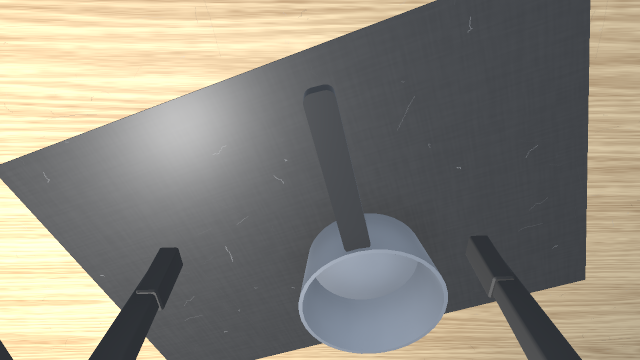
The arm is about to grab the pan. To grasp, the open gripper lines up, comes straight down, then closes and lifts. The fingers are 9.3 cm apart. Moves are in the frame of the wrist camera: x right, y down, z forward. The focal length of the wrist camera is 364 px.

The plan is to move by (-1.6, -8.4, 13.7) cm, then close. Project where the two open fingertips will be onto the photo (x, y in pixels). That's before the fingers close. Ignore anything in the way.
(233, 96) and (365, 90)

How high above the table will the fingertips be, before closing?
3.7 cm

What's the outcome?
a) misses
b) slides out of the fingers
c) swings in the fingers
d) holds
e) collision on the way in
c
